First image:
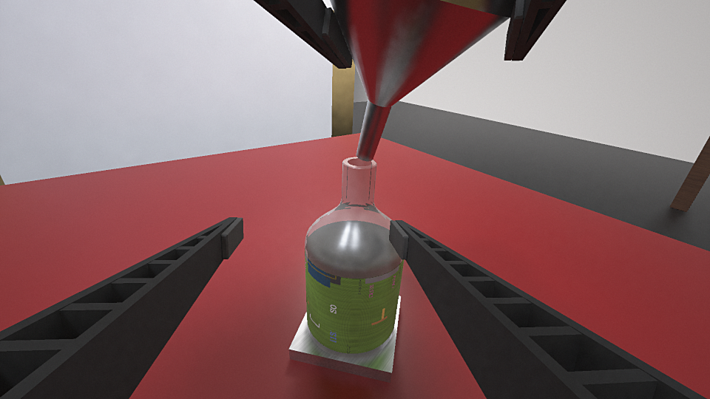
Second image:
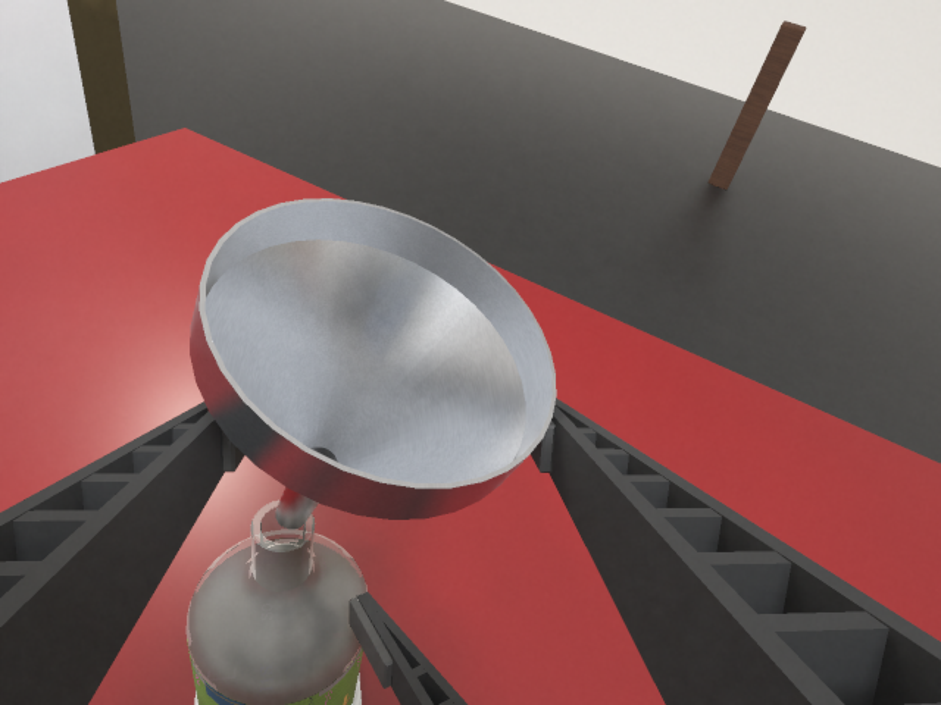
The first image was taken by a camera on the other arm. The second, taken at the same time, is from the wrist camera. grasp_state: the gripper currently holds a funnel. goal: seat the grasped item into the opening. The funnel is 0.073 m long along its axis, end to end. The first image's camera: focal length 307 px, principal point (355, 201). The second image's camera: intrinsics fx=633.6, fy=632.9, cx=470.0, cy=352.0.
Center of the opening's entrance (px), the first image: (359, 162)
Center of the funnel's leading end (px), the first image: (364, 156)
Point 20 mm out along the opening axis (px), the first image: (362, 116)
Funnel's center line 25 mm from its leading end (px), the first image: (380, 102)
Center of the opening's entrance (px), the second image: (283, 524)
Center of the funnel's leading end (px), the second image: (291, 514)
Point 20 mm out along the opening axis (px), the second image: (284, 472)
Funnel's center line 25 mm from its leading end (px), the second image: (319, 463)
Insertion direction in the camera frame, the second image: [-0.20, 0.76, 0.62]
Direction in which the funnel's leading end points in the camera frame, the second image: [-0.43, 0.62, 0.66]
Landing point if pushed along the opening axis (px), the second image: (291, 520)
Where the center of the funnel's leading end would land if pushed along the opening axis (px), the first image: (364, 162)
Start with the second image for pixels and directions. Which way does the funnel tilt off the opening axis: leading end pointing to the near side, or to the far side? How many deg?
9° to the far side
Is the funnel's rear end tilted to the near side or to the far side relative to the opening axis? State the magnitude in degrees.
9° to the near side
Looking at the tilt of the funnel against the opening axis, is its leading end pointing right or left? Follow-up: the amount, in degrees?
13° left
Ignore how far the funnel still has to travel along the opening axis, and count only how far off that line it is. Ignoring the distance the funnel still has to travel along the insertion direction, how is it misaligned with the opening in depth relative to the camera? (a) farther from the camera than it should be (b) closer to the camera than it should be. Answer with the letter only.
a
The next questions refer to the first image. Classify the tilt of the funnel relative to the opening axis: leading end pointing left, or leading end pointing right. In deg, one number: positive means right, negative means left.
-11
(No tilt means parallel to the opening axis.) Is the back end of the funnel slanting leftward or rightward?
It slants rightward.
